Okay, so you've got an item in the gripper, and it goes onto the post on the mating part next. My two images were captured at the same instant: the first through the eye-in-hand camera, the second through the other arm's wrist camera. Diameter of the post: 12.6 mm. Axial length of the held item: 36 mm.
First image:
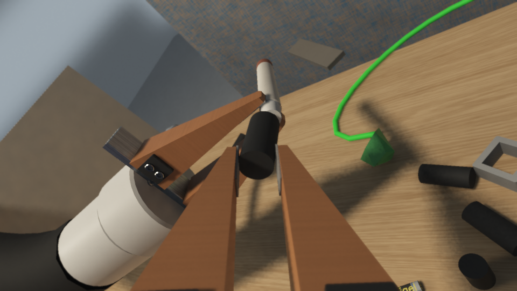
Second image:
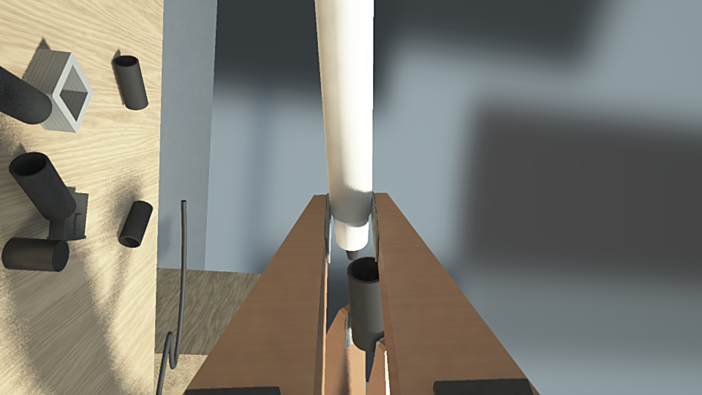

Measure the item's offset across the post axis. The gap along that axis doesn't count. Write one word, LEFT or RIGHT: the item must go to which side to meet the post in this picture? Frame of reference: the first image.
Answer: RIGHT

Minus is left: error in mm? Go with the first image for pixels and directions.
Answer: -4.4 mm

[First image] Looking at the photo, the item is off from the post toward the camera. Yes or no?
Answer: Yes

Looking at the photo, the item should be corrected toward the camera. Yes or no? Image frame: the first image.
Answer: No

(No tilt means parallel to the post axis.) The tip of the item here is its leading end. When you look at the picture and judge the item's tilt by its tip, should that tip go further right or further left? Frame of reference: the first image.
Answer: The tip should go further left.

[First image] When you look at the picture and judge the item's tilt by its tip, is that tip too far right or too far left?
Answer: The tip is too far right.

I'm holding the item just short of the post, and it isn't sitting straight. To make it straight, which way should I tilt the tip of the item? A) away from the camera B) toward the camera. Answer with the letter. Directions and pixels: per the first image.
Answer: A
